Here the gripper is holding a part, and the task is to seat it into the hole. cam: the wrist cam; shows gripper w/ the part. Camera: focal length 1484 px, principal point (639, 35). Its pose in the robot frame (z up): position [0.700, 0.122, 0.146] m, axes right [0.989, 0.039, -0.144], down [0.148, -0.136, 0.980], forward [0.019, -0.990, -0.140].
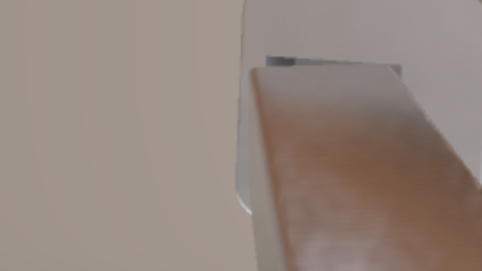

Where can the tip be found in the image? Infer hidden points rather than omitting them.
(322, 135)

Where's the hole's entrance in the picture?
(330, 127)

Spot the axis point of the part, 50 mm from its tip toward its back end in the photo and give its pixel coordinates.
(356, 227)

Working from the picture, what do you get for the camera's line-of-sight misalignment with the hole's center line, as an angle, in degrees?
15°

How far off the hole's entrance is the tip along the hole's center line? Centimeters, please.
Unclear when looking along the axis: roughly 0.00 to 2.40 cm. A look from the side would settle it.

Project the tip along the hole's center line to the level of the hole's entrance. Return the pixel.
(344, 117)

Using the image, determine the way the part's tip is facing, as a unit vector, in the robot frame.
[-0.28, -0.93, -0.22]

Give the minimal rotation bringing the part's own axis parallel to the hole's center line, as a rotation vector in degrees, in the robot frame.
[0, -4, 16]

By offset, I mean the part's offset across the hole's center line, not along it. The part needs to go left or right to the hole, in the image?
Left

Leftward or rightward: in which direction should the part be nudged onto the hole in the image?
Leftward

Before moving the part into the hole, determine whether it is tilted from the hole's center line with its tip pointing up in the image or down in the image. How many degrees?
Up, 2°

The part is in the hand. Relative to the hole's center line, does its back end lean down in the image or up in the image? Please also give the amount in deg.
Down, 2°

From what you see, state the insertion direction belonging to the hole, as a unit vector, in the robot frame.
[0.00, -0.97, -0.24]

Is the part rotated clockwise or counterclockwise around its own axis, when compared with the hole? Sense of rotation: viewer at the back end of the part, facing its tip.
Counterclockwise

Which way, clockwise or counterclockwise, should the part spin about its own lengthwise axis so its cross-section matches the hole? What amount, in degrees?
Clockwise, 3°

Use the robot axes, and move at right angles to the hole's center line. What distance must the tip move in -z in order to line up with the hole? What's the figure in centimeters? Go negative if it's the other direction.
-0.17

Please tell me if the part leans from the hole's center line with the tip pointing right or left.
Left

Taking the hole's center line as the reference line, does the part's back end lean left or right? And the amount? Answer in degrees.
Right, 16°

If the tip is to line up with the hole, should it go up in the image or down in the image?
Down

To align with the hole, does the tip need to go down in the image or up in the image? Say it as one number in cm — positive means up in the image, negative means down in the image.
-0.15

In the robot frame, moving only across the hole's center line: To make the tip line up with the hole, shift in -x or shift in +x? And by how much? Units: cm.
-x, 0.19 cm
